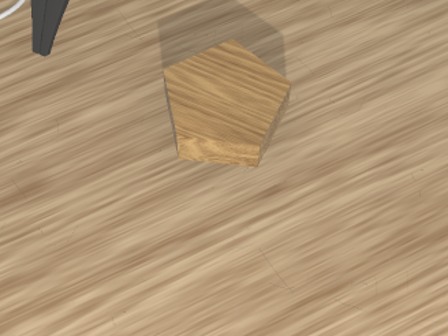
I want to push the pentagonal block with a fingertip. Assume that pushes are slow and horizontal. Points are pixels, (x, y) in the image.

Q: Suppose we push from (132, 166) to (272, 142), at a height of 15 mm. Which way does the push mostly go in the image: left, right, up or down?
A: right

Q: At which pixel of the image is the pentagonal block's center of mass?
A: (224, 105)

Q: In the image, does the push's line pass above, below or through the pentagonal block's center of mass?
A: Below it

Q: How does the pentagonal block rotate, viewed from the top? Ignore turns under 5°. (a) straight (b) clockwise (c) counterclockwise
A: c
